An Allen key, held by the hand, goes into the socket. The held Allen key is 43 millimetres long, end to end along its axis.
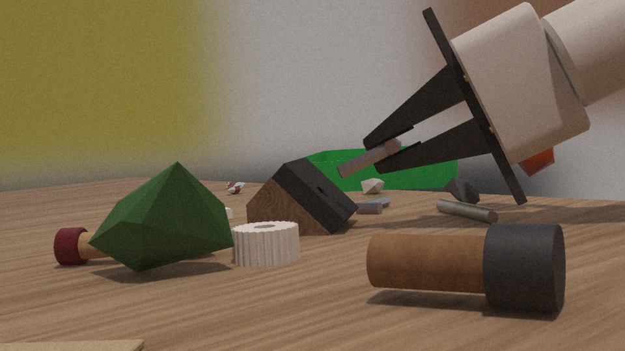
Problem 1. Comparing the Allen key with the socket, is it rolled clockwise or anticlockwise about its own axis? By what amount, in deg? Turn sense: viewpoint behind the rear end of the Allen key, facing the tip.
Hard to tell from this view: probably between 8° clockwise and 23° anticlockwise. A closer look or another angle would help.
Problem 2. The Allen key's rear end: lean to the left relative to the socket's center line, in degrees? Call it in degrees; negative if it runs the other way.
-21
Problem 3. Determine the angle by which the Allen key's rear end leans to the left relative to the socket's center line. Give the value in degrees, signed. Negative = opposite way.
-21
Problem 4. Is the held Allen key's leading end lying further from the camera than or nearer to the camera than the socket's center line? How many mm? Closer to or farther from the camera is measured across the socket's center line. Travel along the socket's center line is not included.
Unclear from this view: probably between 9.0 mm nearer and 3.0 mm further. I'd look again from closer, or from another side.
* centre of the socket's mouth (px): (322, 191)
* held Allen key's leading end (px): (339, 172)
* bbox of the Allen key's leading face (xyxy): [336, 167, 342, 177]
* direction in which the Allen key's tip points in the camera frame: [-0.87, 0.43, 0.22]
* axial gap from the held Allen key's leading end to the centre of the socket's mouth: 17.0 mm
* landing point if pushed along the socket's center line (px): (322, 191)
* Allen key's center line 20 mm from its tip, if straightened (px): (360, 149)
